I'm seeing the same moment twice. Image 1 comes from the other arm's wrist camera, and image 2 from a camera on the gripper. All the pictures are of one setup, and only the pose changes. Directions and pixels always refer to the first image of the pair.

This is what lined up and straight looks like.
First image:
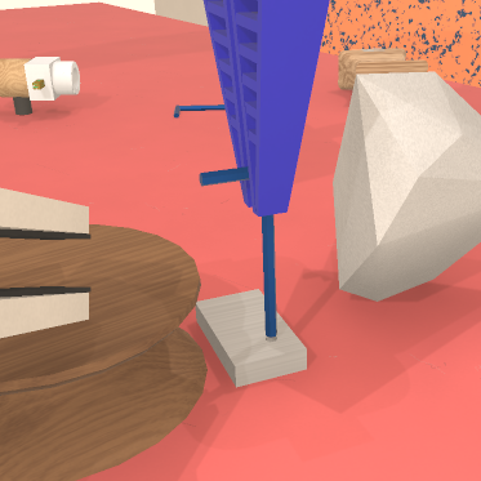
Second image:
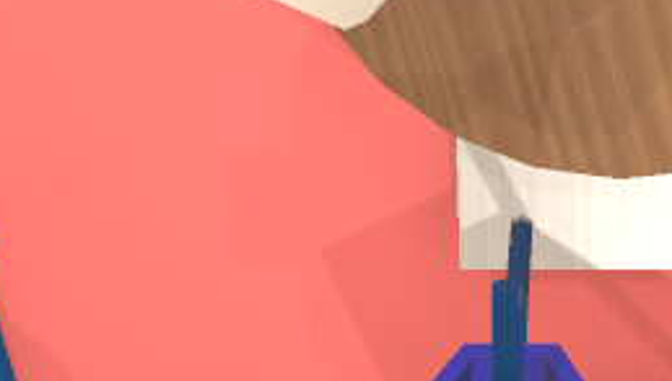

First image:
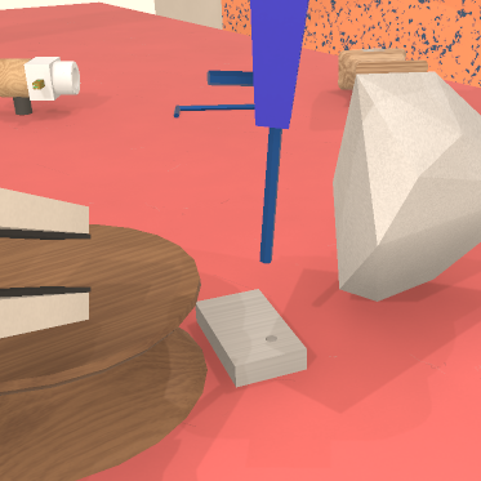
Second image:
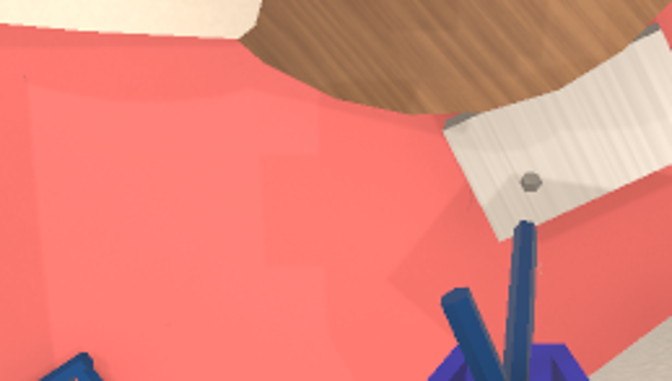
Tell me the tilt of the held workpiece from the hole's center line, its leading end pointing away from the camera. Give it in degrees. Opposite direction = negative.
1
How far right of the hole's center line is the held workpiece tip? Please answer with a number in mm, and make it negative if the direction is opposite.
-0.9
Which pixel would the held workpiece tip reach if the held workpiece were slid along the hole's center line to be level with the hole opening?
(268, 339)
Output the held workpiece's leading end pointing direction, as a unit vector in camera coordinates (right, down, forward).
[-0.11, 0.89, 0.45]

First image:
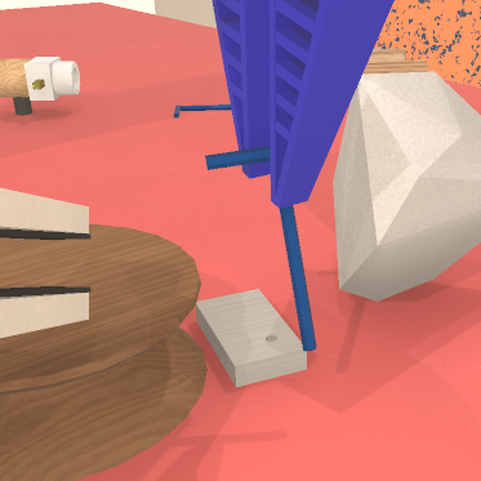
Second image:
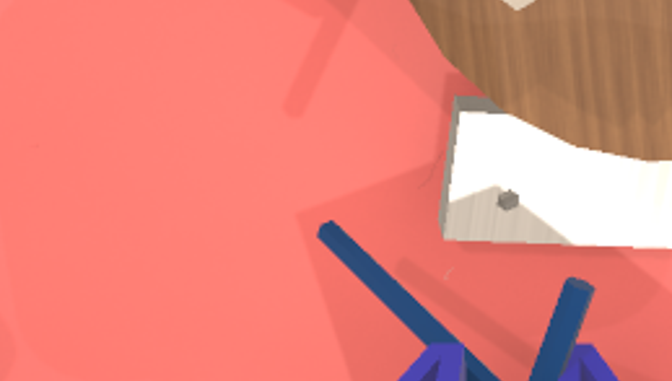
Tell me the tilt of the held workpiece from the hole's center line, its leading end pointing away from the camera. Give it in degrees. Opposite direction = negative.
-22
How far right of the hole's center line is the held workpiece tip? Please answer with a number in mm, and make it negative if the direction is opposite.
10.1
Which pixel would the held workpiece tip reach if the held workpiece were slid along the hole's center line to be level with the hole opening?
(310, 391)
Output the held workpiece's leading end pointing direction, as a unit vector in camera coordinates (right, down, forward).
[0.16, 0.98, 0.08]

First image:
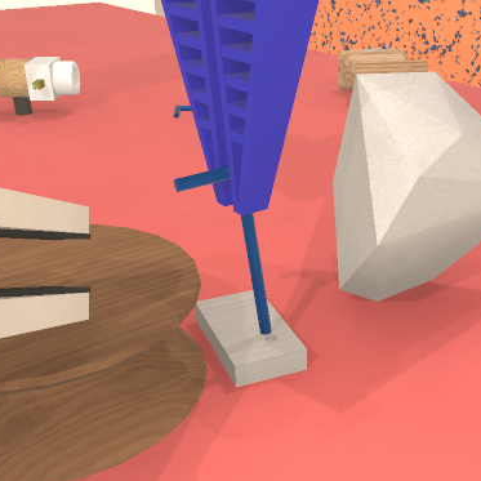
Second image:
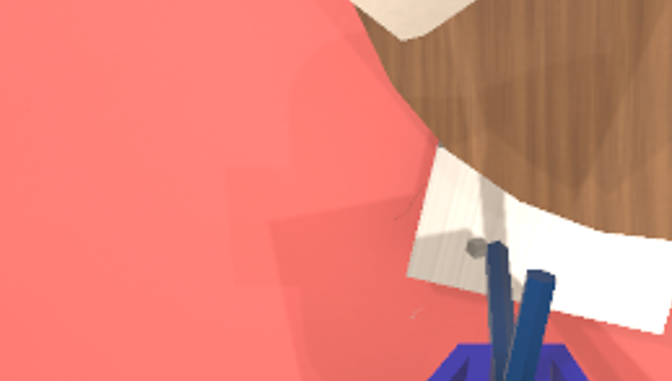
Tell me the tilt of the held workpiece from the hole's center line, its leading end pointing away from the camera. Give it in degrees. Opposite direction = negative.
-1
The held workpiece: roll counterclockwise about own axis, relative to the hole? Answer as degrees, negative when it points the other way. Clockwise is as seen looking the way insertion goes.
2
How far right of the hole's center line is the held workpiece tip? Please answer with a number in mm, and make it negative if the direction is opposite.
-1.4
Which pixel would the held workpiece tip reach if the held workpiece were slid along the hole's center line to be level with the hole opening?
(266, 334)
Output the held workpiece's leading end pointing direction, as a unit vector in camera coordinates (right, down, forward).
[0.10, 0.90, 0.43]

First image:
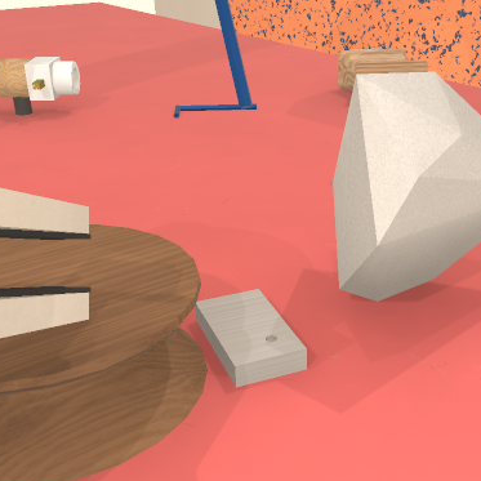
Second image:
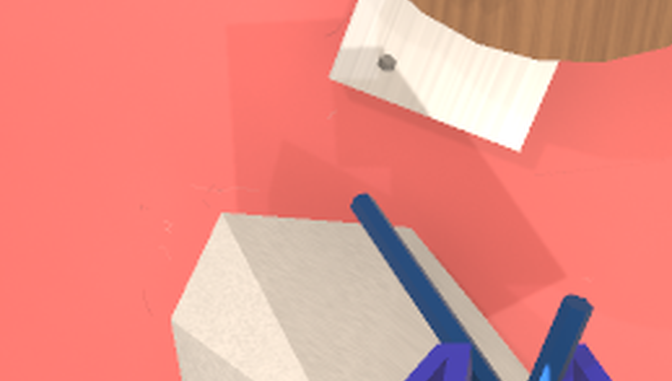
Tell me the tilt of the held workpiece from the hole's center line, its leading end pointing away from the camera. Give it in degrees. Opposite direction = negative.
-28
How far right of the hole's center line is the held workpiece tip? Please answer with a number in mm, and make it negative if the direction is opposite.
-4.5
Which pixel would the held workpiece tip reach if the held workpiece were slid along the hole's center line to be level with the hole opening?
(255, 334)
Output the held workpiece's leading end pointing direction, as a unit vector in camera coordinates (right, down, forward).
[0.23, 0.97, -0.02]
